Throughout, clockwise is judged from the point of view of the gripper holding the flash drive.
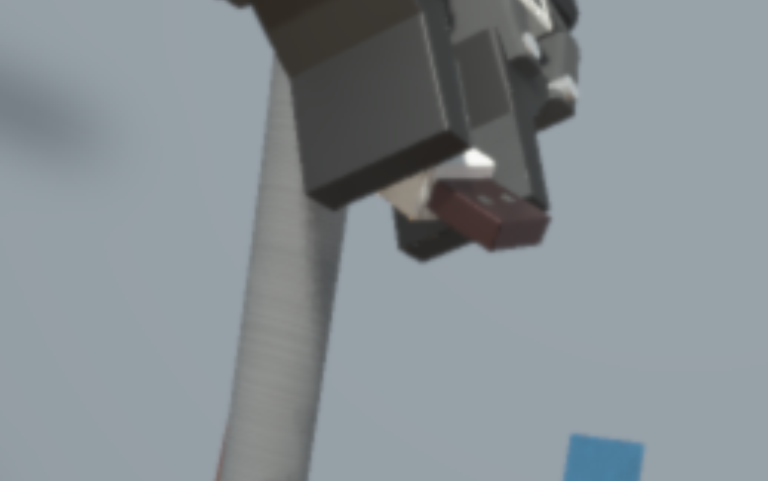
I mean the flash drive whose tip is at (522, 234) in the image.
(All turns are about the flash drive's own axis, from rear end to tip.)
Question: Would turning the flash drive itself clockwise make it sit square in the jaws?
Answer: no

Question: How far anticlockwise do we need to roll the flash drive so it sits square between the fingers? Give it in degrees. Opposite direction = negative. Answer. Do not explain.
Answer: 22
